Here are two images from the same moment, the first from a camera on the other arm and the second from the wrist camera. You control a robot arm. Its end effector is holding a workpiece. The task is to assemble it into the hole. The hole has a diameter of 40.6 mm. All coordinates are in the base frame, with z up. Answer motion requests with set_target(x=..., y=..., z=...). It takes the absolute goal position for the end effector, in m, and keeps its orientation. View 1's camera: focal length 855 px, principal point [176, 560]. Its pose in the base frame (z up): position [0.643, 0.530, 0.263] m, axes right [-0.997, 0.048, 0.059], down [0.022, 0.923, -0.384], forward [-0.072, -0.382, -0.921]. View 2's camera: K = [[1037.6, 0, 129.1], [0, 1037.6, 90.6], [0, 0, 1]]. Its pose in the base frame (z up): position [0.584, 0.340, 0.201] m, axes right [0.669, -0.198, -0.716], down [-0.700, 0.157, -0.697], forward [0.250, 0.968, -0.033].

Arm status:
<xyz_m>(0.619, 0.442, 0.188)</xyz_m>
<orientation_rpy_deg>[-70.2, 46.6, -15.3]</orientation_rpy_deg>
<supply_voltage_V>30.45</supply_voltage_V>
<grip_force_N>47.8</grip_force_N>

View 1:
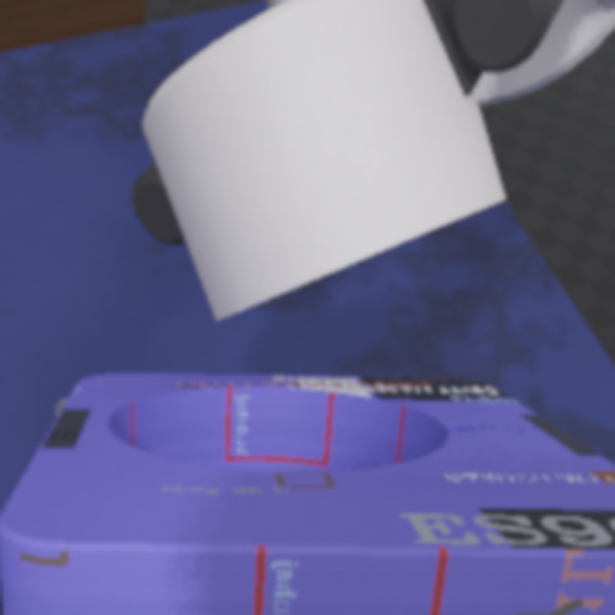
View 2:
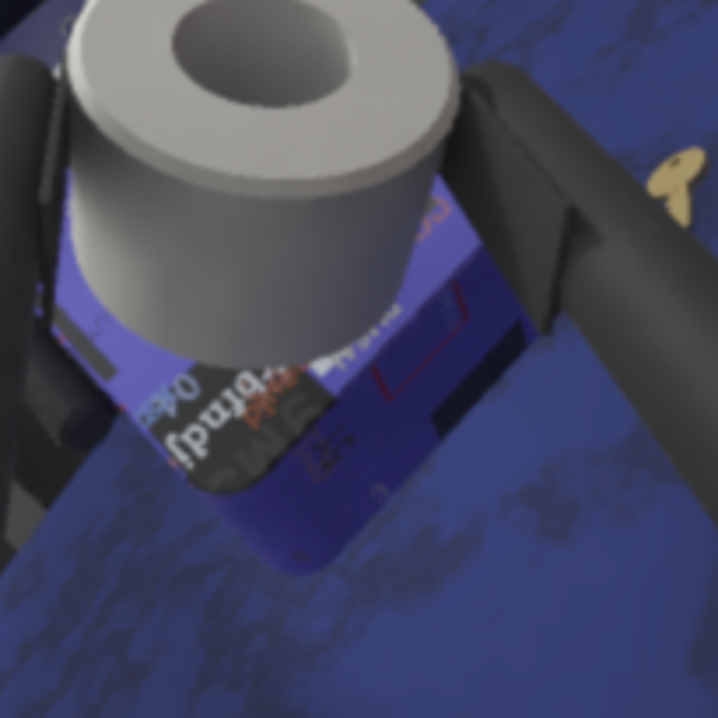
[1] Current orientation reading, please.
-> [-70.2, 46.6, -15.3]
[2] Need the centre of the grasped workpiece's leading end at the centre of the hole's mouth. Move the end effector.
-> set_target(x=0.631, y=0.464, z=0.185)
